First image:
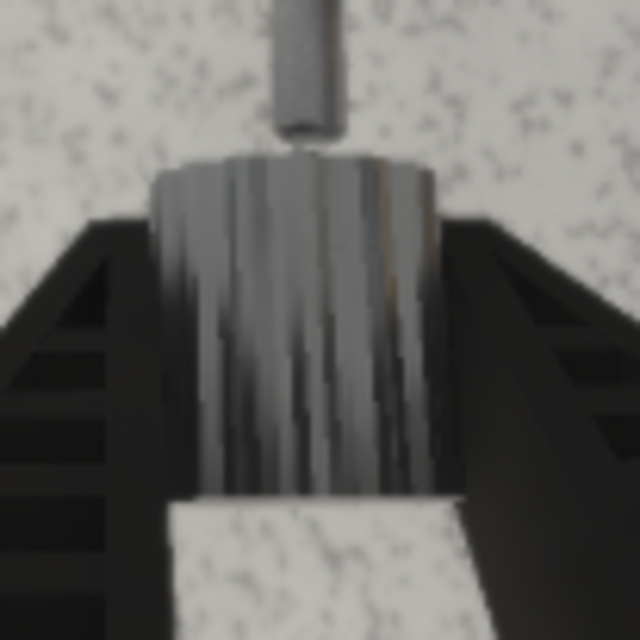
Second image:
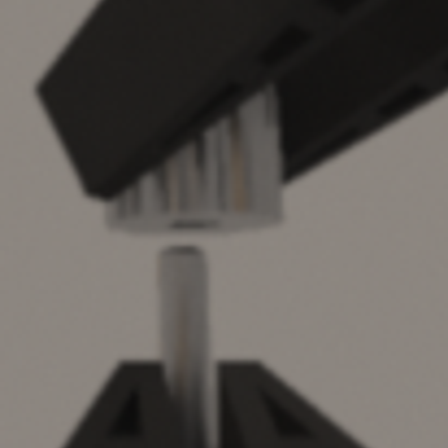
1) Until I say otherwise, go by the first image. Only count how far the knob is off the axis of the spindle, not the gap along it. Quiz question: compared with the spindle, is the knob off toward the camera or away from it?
Toward it
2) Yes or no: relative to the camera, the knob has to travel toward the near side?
No
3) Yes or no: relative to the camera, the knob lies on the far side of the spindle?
No
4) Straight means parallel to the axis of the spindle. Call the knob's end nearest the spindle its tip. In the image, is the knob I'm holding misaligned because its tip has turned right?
No
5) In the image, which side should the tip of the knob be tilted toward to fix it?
Right
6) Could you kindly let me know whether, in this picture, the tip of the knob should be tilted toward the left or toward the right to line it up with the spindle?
The tip should be tilted toward the right.
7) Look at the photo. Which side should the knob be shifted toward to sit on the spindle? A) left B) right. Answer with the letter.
B
